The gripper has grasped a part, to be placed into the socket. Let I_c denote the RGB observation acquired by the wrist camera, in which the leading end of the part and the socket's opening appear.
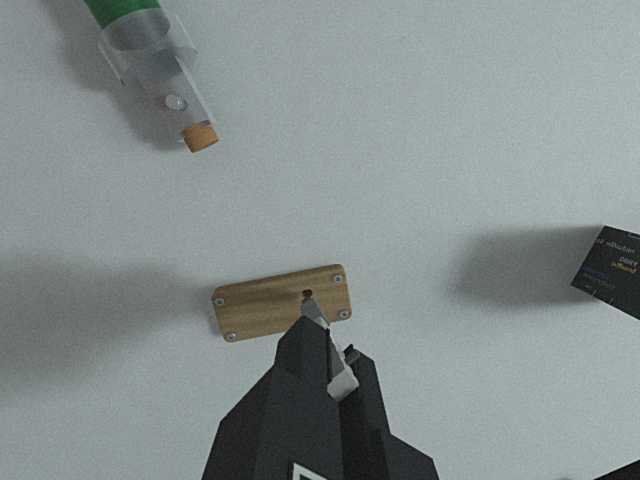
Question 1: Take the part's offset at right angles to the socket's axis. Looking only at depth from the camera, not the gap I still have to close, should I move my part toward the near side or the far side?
Toward the near side.

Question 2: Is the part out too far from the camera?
Yes

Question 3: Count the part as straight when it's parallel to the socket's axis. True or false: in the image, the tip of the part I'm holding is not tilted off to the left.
False

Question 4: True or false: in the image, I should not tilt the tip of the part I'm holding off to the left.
True

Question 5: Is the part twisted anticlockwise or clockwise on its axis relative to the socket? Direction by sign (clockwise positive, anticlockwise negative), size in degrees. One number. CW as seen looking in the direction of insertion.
-24

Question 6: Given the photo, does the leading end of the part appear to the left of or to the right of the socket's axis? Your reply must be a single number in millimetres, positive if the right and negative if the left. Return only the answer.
-0.6

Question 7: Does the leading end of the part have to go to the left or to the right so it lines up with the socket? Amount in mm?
0.6 mm right

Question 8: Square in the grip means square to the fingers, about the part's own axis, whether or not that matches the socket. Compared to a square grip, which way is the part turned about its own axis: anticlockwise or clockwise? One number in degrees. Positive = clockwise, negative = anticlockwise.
17

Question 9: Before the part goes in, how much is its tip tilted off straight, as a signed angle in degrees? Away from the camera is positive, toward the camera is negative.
+6°
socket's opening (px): (306, 293)
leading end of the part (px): (306, 300)
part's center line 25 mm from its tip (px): (314, 319)
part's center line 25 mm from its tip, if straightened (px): (308, 324)
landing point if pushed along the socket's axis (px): (306, 295)
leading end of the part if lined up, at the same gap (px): (307, 298)
